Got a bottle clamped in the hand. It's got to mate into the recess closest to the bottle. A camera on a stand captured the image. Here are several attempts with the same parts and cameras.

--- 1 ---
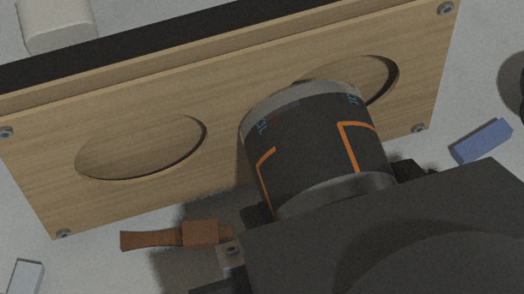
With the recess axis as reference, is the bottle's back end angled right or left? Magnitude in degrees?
0°
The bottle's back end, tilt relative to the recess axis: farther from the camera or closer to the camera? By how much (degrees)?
0°
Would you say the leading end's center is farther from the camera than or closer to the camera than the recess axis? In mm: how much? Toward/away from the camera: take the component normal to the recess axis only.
Farther, 1.8 mm
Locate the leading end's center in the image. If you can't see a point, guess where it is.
(299, 111)
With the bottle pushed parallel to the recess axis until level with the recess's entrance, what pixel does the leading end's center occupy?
(298, 111)

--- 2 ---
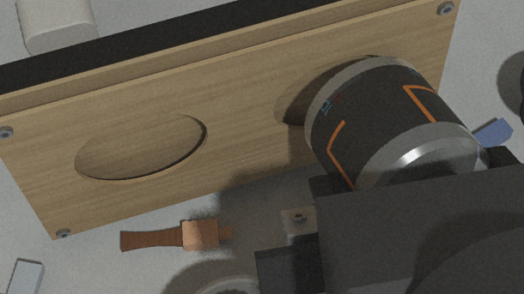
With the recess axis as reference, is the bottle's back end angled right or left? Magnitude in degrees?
Right, 11°
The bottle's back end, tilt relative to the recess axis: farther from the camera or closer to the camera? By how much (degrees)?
Closer, 17°
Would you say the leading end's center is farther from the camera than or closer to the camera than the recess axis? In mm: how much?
Closer, 3.1 mm
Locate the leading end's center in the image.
(361, 107)
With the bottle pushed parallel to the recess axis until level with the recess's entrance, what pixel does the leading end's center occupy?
(352, 83)
